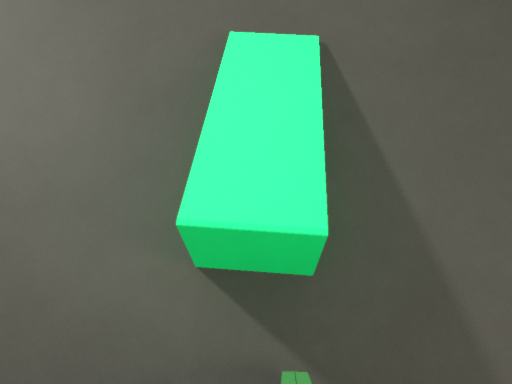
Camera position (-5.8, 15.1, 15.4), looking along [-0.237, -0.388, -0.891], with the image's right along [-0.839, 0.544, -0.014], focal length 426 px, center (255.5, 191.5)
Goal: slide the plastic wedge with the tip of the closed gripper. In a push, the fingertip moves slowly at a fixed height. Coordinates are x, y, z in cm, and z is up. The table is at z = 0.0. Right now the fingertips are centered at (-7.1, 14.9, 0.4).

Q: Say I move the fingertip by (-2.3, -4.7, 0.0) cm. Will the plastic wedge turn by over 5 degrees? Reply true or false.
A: false

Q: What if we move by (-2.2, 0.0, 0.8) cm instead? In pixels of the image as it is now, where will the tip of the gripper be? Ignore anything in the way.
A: (353, 338)
